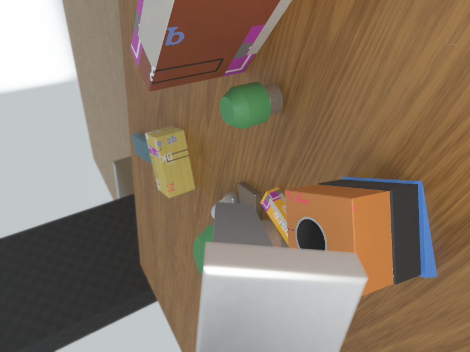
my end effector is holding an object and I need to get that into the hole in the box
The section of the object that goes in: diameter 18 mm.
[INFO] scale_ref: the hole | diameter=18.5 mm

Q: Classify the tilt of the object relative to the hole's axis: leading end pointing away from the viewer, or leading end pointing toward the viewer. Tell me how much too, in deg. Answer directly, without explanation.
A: toward, 1°

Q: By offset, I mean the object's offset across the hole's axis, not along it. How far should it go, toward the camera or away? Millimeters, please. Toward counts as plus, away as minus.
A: +10.7 mm

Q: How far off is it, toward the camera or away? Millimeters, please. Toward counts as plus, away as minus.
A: -10.7 mm

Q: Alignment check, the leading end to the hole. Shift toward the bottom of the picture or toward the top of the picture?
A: down

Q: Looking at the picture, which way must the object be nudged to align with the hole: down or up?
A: Down
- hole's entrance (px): [310, 239]
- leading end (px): [273, 238]
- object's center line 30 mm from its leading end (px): [213, 254]
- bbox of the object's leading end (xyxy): [265, 224, 281, 251]
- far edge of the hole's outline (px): [298, 242]
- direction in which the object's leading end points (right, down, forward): [0.88, -0.14, 0.46]
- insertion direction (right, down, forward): [0.87, -0.12, 0.48]
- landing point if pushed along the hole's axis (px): [293, 233]
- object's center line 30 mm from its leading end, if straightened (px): [213, 252]
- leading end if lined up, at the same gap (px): [289, 245]
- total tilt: 2°
